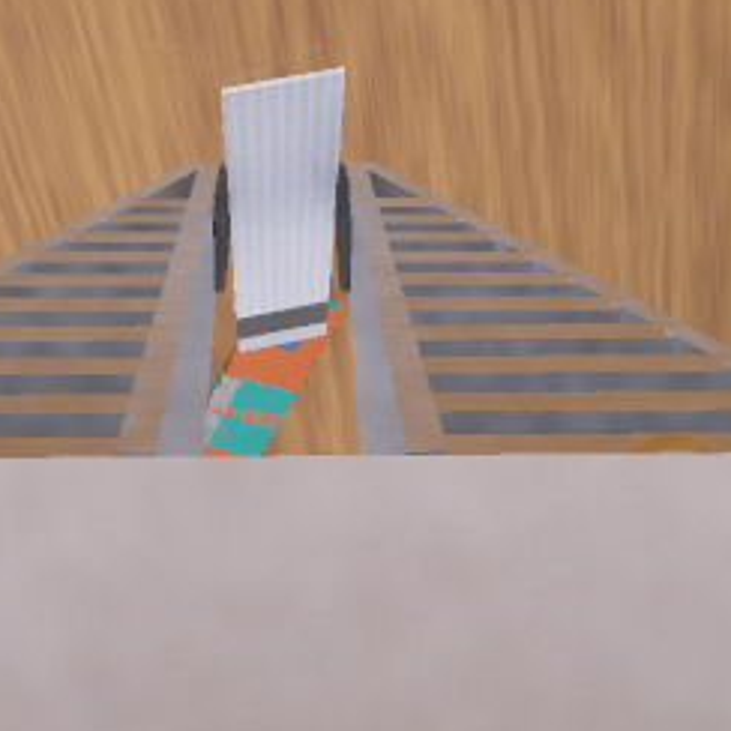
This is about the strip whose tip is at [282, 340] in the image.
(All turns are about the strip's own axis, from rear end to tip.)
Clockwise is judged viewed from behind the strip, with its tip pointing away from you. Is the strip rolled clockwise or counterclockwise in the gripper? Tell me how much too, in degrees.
Counterclockwise, 12°
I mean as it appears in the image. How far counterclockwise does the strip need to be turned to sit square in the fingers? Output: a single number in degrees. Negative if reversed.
-12
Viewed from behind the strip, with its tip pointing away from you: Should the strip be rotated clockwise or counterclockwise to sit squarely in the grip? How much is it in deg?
Clockwise, 12°
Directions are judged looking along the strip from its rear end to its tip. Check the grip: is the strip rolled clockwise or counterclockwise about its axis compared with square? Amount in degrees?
Counterclockwise, 12°
